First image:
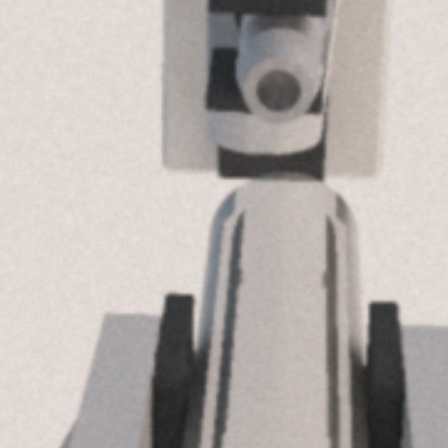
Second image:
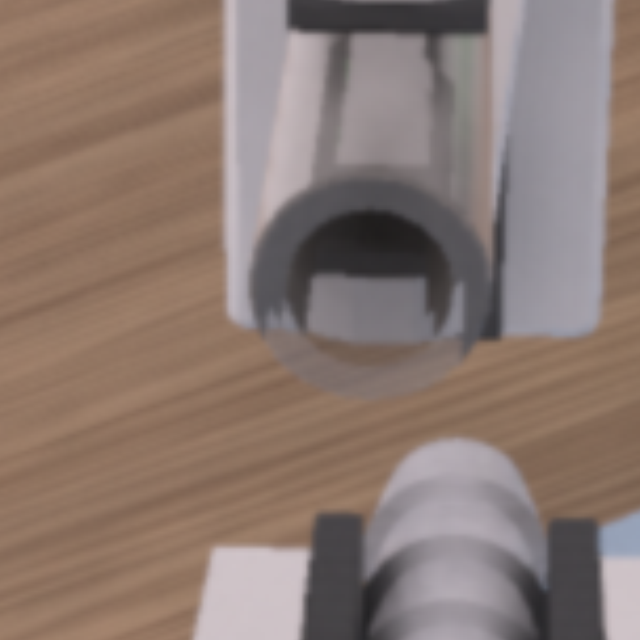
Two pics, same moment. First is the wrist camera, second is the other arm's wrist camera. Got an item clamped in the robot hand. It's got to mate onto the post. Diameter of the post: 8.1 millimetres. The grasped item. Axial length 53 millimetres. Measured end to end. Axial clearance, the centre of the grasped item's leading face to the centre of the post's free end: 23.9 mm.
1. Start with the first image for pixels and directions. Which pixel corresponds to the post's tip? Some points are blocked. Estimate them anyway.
[278, 91]
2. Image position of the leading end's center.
[284, 241]
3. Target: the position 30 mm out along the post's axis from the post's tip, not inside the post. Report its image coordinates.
[271, 216]
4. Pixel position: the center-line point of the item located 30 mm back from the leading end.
[277, 411]
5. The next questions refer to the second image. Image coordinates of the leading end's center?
[369, 288]
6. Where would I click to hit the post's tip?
[456, 503]
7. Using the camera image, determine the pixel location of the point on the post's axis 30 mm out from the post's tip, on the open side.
[462, 267]
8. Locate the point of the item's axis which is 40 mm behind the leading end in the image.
[391, 52]
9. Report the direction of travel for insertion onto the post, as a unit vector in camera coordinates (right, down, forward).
[-0.03, 0.42, -0.90]
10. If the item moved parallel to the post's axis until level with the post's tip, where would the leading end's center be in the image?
[352, 480]
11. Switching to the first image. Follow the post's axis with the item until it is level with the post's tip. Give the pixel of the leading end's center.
[288, 139]
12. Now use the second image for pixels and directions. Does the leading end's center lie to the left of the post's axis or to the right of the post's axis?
Left
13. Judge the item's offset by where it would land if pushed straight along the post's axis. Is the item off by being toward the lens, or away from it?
Toward the lens, 0.9 mm.
